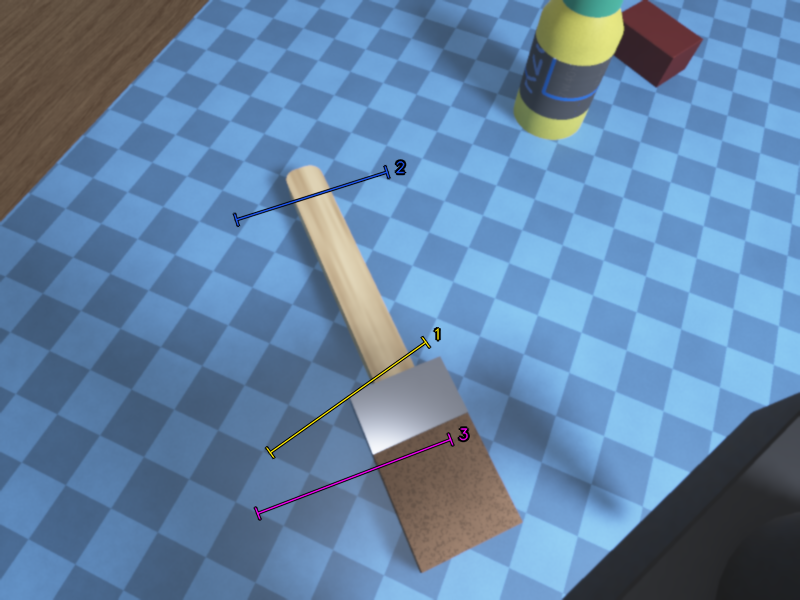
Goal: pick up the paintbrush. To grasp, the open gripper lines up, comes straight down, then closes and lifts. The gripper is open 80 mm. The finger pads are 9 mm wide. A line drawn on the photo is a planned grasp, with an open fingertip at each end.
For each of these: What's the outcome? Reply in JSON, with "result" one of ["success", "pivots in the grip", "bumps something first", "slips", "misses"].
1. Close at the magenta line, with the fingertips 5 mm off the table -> {"result": "bumps something first"}
